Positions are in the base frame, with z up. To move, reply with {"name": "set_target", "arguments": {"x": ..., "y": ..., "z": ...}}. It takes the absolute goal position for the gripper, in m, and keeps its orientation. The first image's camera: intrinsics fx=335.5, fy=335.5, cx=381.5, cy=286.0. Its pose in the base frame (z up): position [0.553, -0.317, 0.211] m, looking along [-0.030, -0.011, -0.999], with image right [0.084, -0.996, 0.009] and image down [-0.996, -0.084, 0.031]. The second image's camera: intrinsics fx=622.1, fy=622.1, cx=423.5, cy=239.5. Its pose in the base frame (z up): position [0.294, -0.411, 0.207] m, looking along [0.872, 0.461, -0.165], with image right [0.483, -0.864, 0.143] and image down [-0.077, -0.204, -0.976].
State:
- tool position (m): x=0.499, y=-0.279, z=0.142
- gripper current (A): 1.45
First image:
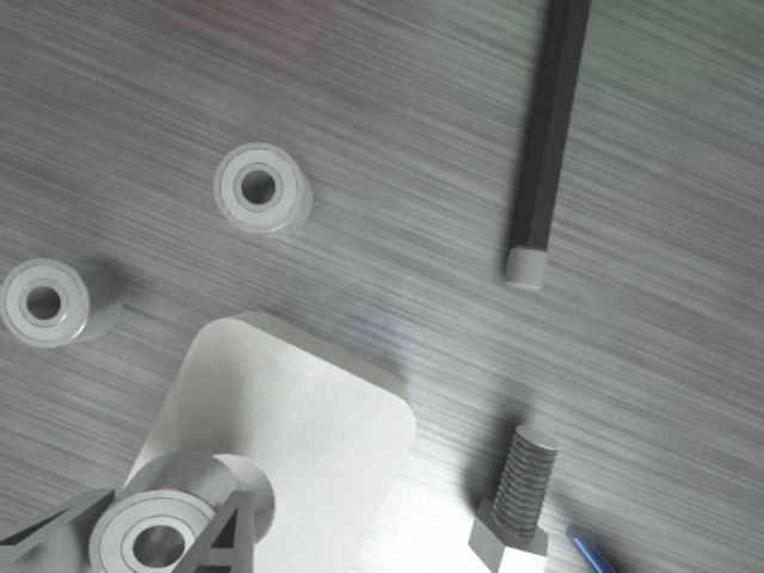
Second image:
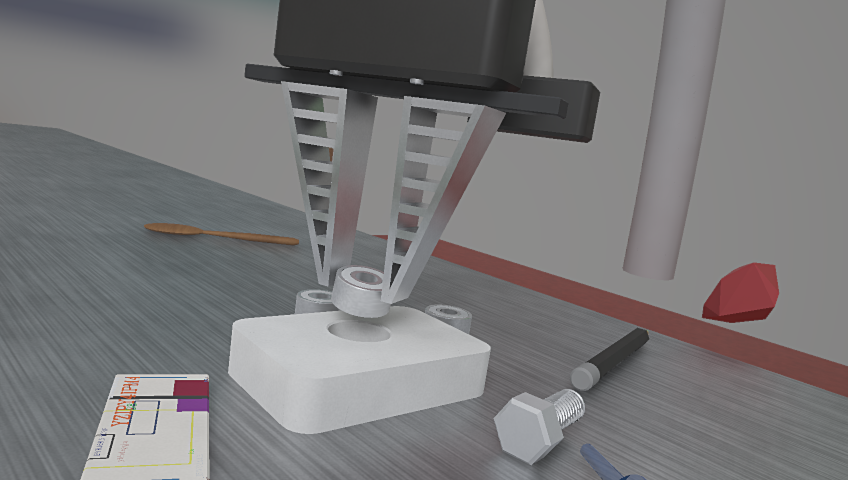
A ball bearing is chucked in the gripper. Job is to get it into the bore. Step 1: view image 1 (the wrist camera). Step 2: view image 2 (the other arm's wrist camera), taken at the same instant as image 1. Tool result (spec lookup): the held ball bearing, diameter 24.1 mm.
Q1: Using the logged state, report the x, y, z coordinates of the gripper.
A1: x=0.499, y=-0.279, z=0.142
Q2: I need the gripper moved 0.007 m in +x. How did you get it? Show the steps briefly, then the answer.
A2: Now at x=0.499, y=-0.279, z=0.142
Move by x=0.007, y=0.000, z=0.000
x: 0.499 + 0.007 = 0.506
y: -0.279 + 0.000 = -0.279
z: 0.142 + 0.000 = 0.142
Final answer: {"name": "set_target", "arguments": {"x": 0.506, "y": -0.279, "z": 0.142}}
